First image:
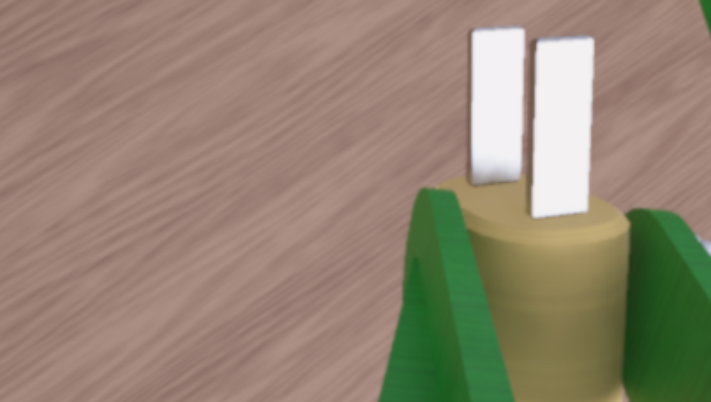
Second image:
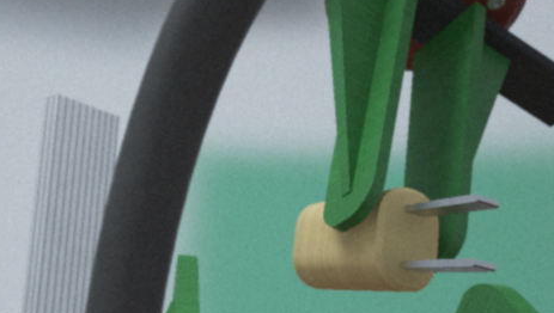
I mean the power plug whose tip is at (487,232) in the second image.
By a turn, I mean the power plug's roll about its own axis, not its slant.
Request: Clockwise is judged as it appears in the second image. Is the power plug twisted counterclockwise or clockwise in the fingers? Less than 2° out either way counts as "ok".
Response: Counterclockwise

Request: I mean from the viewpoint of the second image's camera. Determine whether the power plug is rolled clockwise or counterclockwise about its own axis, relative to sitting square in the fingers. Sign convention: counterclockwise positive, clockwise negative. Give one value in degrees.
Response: 17

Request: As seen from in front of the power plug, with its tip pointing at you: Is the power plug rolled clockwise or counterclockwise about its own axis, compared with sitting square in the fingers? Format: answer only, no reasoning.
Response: Counterclockwise
